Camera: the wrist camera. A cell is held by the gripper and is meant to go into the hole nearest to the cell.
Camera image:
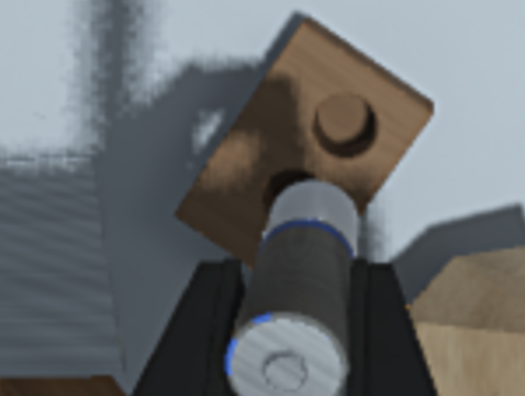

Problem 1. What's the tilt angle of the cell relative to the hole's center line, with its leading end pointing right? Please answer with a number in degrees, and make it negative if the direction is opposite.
-1

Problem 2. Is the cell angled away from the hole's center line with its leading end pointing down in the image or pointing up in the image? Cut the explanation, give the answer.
Up

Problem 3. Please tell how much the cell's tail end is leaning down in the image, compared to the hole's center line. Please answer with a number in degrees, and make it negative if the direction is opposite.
4

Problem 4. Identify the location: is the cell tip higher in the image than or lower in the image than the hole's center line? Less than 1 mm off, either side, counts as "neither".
neither
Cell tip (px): [314, 222]
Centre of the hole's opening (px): [344, 127]
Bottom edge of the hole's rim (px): [345, 158]
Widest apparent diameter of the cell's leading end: 89 px
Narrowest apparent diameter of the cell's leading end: 83 px
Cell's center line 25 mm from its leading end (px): [302, 283]
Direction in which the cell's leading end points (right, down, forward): [-0.02, -0.27, 0.96]
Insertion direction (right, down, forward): [0.00, -0.20, 0.98]
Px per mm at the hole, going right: 4.2
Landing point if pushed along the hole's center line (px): [344, 127]
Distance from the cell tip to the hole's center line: 0.000 m
